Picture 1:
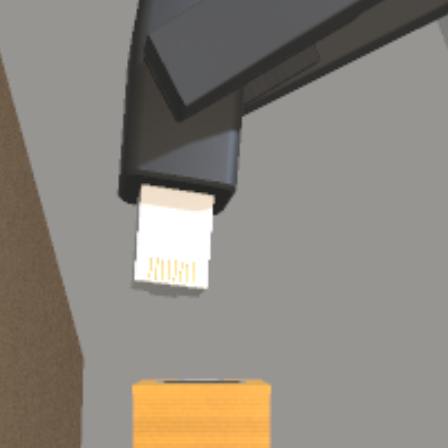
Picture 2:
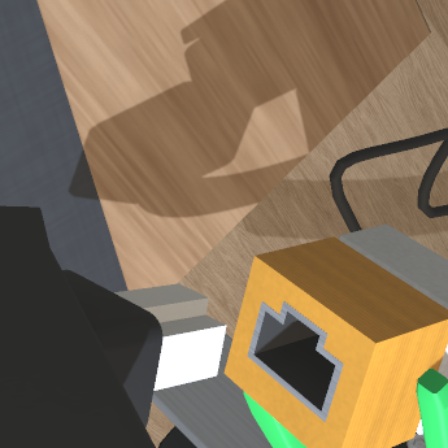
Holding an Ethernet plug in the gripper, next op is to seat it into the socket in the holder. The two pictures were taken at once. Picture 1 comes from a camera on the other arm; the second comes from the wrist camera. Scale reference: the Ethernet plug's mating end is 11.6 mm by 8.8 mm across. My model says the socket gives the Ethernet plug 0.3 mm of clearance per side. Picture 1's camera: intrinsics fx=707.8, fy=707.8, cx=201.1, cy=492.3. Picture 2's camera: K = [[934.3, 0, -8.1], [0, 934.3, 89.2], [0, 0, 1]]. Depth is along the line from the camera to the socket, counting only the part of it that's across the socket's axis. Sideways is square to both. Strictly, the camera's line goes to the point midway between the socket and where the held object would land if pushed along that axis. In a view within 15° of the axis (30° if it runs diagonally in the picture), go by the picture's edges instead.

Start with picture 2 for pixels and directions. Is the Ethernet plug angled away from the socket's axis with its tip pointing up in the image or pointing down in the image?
Down

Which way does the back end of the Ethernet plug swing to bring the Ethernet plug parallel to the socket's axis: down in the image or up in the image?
Down

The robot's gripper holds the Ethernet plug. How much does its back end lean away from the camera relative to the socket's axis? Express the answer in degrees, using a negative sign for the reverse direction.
-10

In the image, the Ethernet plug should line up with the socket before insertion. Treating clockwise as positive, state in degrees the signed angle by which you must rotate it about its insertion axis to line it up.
+11°

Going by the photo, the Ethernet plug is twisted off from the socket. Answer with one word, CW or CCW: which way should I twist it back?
CW

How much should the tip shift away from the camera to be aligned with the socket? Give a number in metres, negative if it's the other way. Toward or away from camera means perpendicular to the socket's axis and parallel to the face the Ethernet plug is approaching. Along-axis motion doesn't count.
-0.0005
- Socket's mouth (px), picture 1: (201, 382)
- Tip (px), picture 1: (168, 289)
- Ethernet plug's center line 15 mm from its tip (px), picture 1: (175, 196)
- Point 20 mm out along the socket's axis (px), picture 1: (201, 252)
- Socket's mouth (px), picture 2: (292, 359)
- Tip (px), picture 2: (187, 331)
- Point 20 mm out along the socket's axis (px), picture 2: (177, 397)
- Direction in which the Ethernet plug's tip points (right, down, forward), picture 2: [0.79, 0.03, 0.61]
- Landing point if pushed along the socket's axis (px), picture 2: (270, 308)
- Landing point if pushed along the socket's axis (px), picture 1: (168, 380)
